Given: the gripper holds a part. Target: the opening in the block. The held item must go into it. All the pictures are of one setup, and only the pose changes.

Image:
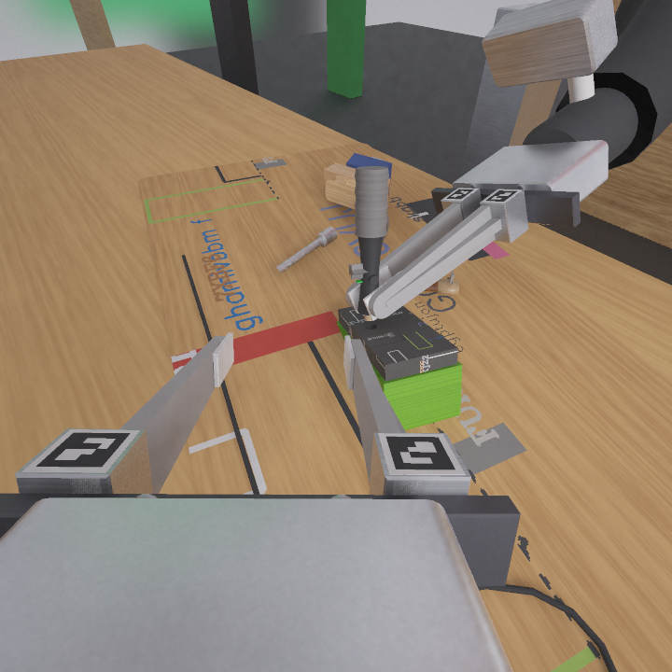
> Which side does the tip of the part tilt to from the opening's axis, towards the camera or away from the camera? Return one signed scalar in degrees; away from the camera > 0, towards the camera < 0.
3
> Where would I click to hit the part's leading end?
[369, 319]
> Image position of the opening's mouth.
[371, 327]
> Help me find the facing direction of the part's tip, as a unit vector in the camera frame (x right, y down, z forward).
[0.02, 0.88, 0.48]

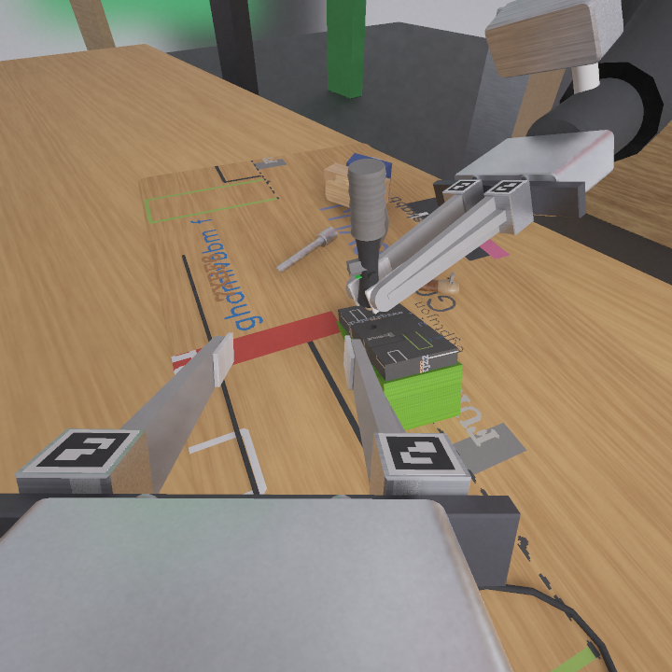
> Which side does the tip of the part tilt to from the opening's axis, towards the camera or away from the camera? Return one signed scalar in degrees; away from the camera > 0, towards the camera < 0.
21
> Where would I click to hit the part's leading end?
[369, 307]
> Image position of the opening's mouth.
[371, 327]
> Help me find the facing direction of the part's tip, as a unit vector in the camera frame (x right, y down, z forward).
[0.08, 0.69, 0.72]

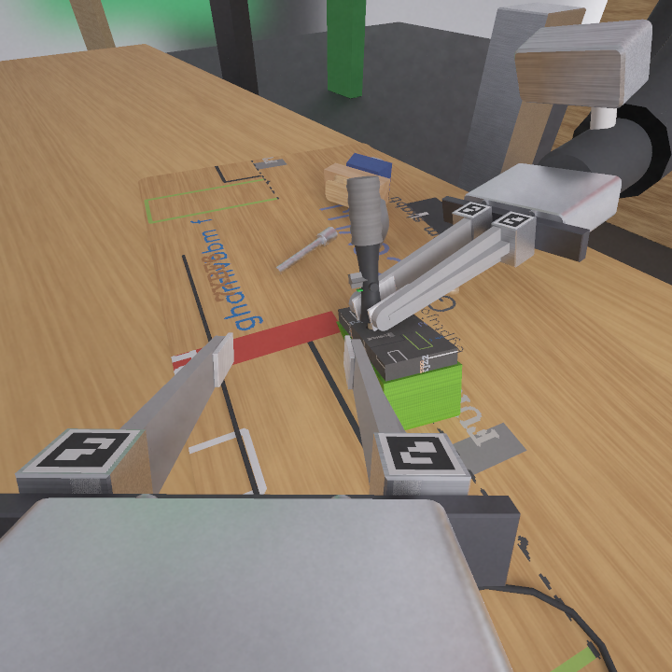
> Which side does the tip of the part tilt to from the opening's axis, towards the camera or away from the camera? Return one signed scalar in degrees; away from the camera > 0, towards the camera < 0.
0
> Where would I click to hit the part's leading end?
[372, 327]
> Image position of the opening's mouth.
[371, 327]
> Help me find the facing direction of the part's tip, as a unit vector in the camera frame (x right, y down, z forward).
[0.10, 0.90, 0.43]

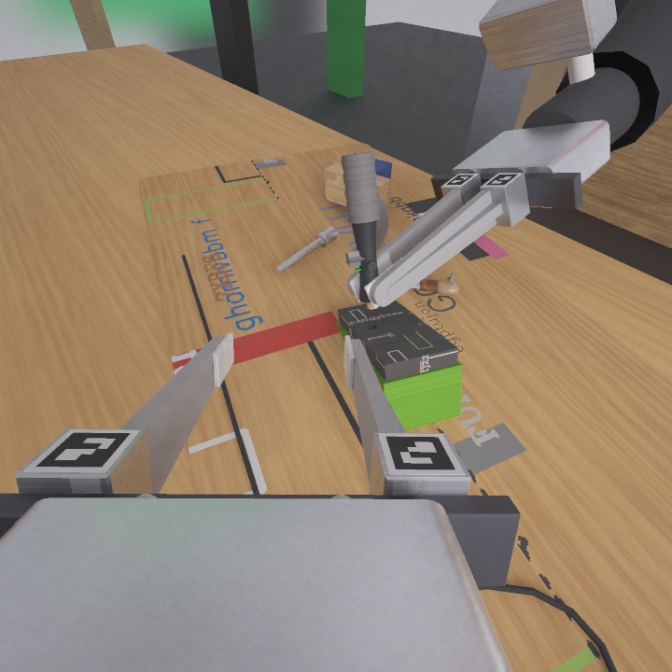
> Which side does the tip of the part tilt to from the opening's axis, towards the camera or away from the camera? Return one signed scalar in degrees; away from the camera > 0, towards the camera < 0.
1
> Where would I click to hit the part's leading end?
[372, 307]
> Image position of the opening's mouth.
[371, 327]
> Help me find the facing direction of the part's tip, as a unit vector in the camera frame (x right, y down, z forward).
[0.13, 0.89, 0.43]
